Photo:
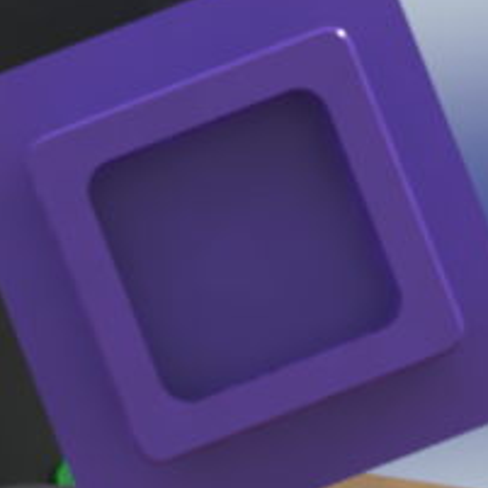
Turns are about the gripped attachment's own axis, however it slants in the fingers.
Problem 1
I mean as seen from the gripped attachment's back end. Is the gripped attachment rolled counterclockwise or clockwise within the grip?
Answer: Clockwise
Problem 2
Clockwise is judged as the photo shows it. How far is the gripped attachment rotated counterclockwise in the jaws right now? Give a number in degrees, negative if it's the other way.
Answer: 12.8
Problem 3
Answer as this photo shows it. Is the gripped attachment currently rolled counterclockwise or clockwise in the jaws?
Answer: Counterclockwise
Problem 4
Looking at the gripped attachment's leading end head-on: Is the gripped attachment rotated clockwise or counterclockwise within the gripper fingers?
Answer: Counterclockwise
